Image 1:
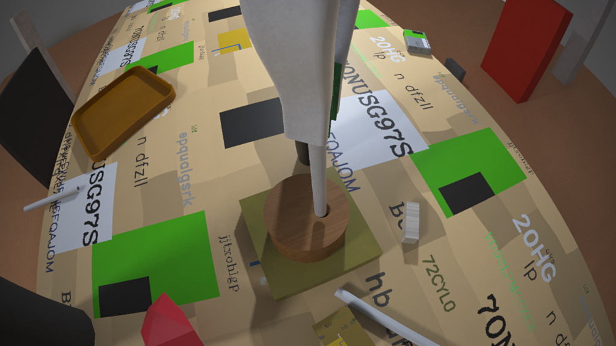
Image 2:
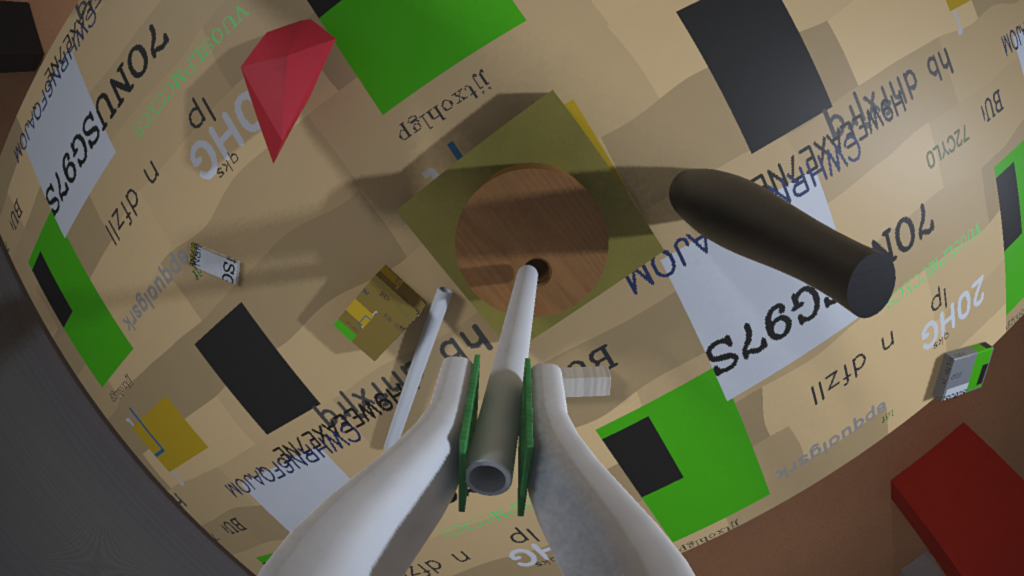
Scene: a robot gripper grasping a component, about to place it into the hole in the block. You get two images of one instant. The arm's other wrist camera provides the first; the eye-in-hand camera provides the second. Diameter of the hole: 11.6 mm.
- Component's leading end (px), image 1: [320, 211]
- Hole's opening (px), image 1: [322, 210]
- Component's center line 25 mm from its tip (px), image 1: [319, 196]
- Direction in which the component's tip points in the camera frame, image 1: [0.06, 0.52, 0.85]
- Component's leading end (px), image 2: [527, 275]
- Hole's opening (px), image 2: [536, 272]
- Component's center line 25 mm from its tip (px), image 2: [523, 294]
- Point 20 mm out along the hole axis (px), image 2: [536, 288]
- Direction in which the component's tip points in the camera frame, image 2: [0.09, -0.31, 0.95]
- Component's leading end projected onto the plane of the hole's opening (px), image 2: [527, 271]
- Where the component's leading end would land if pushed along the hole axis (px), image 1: [320, 214]

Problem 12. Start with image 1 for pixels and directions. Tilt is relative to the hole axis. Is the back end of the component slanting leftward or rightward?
It slants leftward.

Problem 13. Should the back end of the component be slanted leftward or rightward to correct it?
It should be slanted rightward.

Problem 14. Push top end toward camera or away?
away

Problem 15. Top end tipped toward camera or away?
toward

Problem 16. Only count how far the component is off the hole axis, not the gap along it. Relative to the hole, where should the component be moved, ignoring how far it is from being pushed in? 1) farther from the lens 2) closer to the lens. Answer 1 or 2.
1

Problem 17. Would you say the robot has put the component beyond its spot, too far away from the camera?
No

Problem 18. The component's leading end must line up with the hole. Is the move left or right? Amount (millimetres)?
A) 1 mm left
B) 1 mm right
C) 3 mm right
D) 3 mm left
B

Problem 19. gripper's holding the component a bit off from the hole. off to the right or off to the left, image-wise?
to the left
